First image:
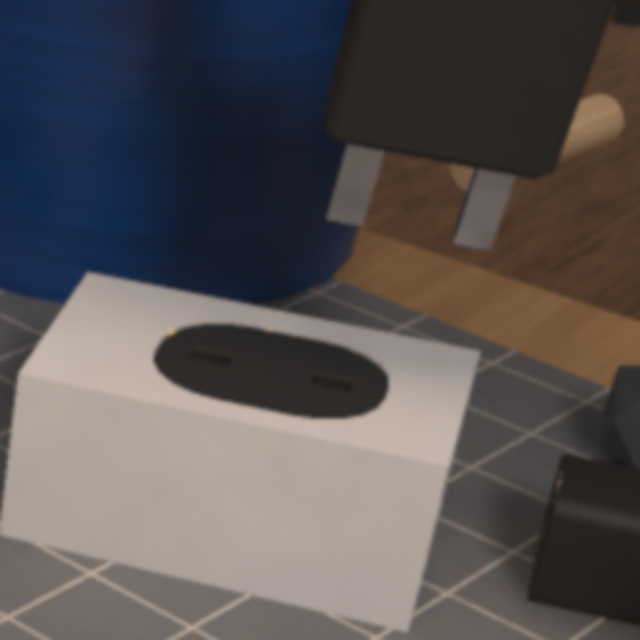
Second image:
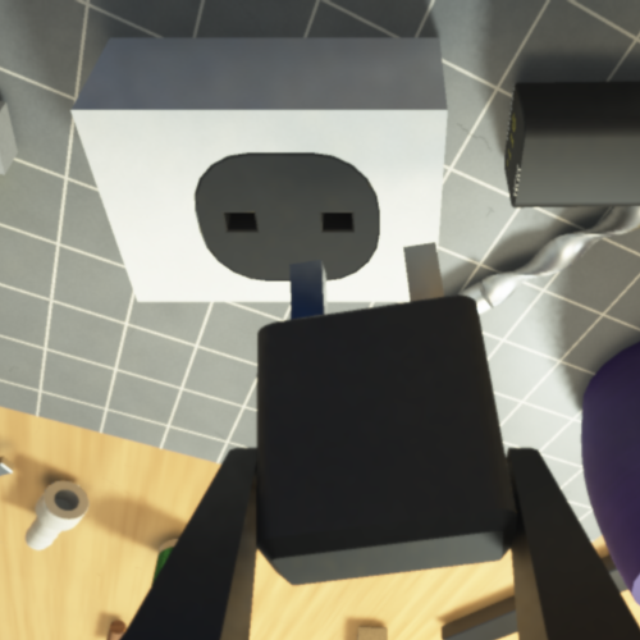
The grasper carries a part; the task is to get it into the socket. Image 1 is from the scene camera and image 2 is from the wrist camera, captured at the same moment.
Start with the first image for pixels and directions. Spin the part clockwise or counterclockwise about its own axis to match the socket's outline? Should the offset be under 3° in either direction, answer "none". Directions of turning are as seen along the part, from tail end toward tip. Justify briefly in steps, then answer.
Across its tip, its midline runs from [326, 215] to [489, 246]
Matched to the socket, that would run from [328, 210] to [488, 252]
So it's rolled about 8° counterclockwise
Final answer: clockwise
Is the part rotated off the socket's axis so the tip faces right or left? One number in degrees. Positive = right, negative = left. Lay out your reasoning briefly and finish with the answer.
Tip at [407, 231]
30 mm back along its center line: [455, 77]
If it were straight, that would be at [444, 64]
The difference has a component of 12.8 px right
At about 6.21 px/mm, that's 12.8 / 6.21 = 2.1 mm
Its tail end leans asin(2.1 / 30) = 4° that way, so its tip points left
Final answer: -4
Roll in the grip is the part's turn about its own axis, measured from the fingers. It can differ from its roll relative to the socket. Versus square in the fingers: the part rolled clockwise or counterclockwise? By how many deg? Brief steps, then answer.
Across its tip, its midline runs from [326, 215] to [489, 246]
Square in the fingers, that would run from [327, 210] to [488, 252]
So it's rolled about 7° counterclockwise
Final answer: counterclockwise, 7°
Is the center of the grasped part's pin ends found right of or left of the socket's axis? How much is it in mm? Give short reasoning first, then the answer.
Tip at [407, 231], socket at [270, 368]
Gap along the axis ≈ 26.5 mm
Pushed straight in, it lands at [377, 367]
Its miss has a component of 104.3 px right
Scale that way ≈ 5.67 px/mm
Offset = 104.3 / 5.67 = 18.4 mm
Final answer: right, 18.4 mm
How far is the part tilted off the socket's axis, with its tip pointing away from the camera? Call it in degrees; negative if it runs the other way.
9
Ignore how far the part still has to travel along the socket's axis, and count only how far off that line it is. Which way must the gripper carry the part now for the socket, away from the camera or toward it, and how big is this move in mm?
Toward the camera, 8.4 mm.
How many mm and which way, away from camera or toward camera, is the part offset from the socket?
8.4 mm away from the camera.
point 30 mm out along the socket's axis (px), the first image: [300, 212]
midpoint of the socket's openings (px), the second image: [288, 222]
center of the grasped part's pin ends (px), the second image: [363, 258]
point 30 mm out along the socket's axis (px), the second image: [276, 310]
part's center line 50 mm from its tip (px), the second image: [384, 489]
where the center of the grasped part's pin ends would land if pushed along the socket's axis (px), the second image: [365, 182]
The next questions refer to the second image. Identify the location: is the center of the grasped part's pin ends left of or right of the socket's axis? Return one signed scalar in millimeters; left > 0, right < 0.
-16.1
